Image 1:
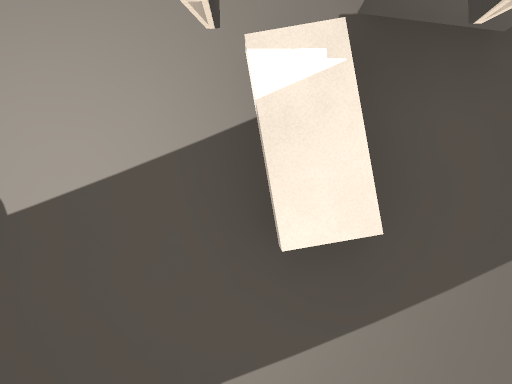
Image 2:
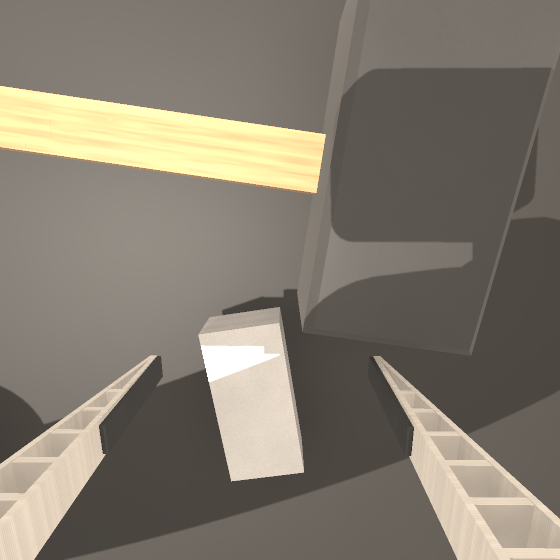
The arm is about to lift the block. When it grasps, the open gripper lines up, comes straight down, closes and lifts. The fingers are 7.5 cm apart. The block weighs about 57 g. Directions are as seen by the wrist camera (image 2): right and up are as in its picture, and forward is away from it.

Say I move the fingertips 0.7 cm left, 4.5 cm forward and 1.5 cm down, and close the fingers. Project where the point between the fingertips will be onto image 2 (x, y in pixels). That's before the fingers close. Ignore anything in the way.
(255, 373)

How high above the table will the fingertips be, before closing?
0.8 cm

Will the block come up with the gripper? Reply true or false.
true

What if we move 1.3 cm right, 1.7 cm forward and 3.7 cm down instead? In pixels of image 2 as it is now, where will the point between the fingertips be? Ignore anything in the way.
(297, 444)

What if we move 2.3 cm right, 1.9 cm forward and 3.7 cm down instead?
(321, 442)

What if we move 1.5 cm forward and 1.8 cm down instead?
(266, 401)
